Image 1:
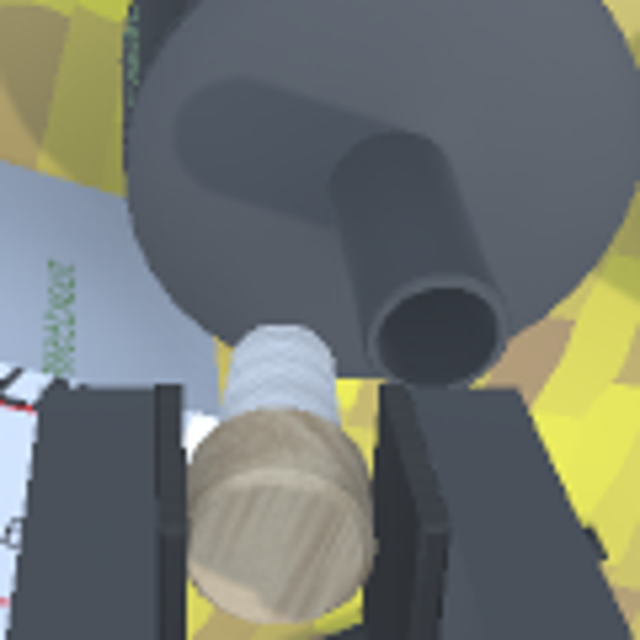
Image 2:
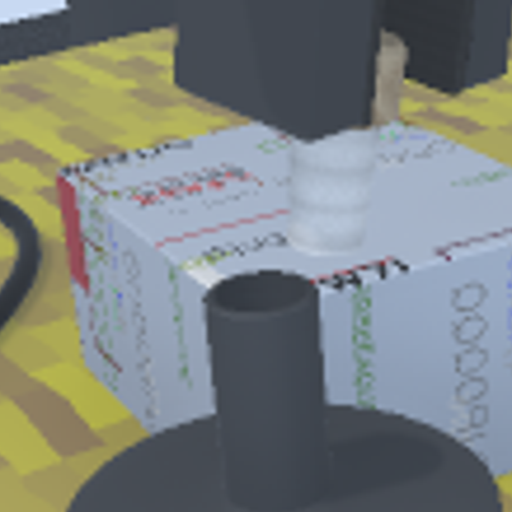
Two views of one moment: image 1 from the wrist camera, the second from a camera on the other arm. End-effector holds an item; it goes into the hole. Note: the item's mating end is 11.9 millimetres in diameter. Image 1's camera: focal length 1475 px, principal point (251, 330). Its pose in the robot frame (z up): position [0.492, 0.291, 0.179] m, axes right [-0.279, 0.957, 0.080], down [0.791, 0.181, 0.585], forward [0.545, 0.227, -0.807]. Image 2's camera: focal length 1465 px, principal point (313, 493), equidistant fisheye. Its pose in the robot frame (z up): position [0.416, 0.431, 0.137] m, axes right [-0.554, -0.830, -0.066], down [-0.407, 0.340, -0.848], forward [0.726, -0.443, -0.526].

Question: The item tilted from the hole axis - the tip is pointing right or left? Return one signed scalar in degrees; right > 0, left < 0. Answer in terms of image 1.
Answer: 5
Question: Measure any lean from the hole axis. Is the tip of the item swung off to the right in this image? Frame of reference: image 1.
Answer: Yes.
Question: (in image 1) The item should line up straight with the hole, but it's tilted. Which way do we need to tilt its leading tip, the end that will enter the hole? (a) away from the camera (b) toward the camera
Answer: b
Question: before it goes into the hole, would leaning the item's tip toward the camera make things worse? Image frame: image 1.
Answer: no
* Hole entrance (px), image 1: (438, 338)
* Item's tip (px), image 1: (281, 368)
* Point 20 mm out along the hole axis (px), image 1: (478, 468)
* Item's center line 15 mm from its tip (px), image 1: (279, 454)
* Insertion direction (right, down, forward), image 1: [-0.08, -0.59, 0.81]
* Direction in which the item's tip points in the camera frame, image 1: [0.03, -0.50, 0.86]
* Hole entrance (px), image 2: (260, 292)
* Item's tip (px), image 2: (324, 243)
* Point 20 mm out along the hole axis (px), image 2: (247, 148)
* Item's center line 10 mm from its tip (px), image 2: (331, 175)
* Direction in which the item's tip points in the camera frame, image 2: [-0.08, 0.86, 0.51]
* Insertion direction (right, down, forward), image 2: [0.07, 0.85, 0.53]
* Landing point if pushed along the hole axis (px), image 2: (325, 248)
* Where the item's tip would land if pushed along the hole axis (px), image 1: (280, 363)
